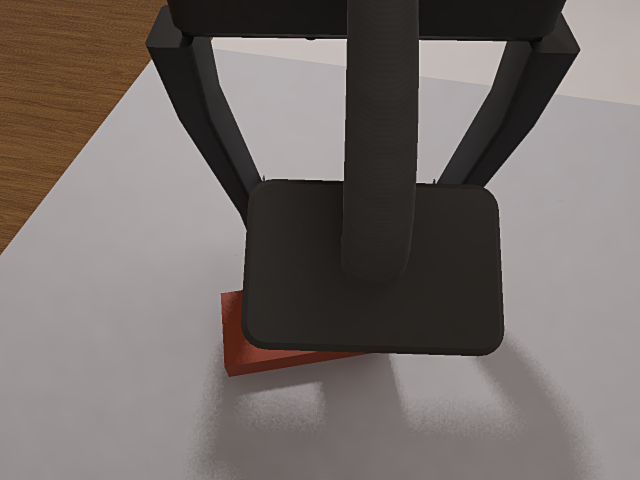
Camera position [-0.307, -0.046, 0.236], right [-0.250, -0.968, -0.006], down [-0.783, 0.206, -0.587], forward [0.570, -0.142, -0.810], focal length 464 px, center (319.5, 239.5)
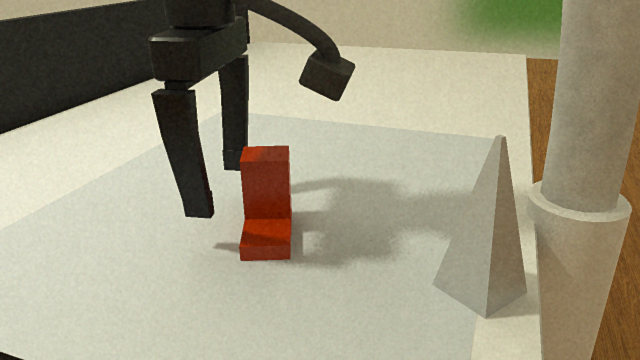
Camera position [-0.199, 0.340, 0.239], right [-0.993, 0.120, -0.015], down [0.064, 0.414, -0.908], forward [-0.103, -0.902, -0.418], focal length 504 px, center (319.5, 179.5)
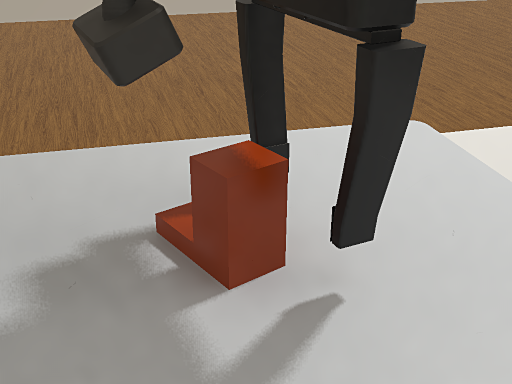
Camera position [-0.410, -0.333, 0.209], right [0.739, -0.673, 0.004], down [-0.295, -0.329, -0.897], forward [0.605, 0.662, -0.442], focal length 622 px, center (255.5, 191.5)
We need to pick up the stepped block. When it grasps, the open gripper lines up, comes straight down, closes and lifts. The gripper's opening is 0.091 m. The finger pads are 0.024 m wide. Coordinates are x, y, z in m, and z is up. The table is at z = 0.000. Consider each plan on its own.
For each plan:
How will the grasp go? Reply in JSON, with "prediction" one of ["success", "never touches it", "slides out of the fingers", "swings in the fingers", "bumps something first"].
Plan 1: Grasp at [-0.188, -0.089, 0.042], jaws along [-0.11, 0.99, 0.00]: {"prediction": "success"}
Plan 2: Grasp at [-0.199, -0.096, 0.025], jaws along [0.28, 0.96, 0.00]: {"prediction": "success"}
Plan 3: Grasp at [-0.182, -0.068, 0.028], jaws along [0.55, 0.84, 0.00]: {"prediction": "bumps something first"}
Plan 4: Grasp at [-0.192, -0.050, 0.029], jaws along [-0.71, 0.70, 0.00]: {"prediction": "slides out of the fingers"}
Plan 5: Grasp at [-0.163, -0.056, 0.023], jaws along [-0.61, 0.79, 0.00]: {"prediction": "never touches it"}
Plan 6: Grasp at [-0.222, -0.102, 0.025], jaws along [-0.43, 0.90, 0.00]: {"prediction": "slides out of the fingers"}
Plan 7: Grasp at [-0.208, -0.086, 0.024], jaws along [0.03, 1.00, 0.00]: {"prediction": "success"}
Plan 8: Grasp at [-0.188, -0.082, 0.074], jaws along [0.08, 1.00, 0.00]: {"prediction": "never touches it"}
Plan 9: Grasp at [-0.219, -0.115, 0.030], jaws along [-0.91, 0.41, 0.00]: {"prediction": "slides out of the fingers"}
